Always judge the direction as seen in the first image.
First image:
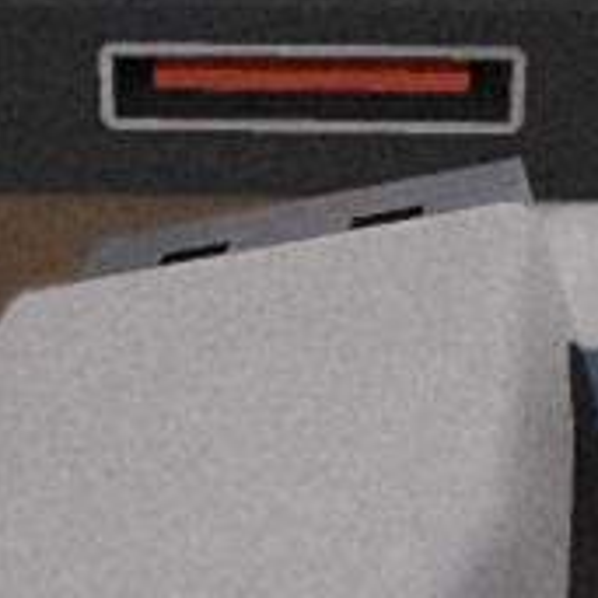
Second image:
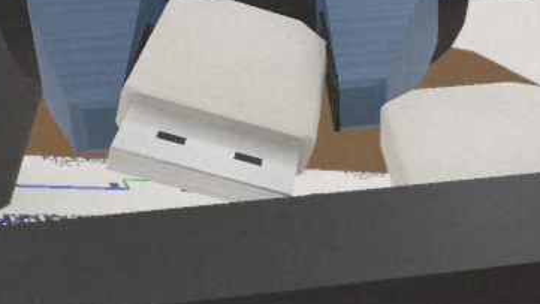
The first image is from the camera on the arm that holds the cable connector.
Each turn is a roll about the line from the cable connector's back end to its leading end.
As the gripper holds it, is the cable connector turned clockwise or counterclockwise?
Counterclockwise
